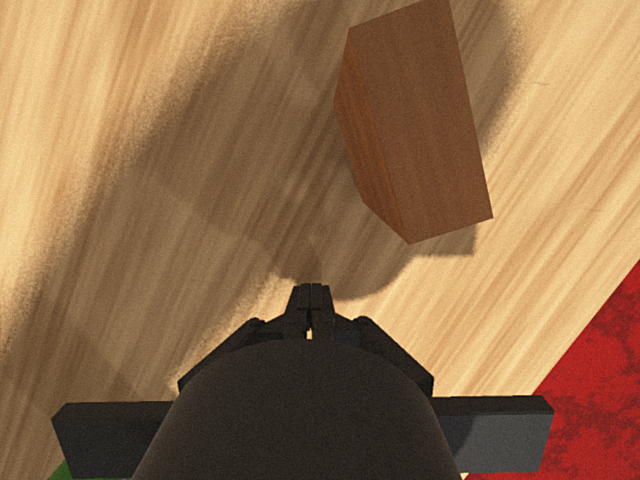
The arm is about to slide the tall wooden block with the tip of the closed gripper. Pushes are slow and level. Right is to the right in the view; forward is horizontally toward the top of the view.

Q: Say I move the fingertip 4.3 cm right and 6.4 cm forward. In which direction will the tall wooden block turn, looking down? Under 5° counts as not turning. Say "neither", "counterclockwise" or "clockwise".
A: counterclockwise
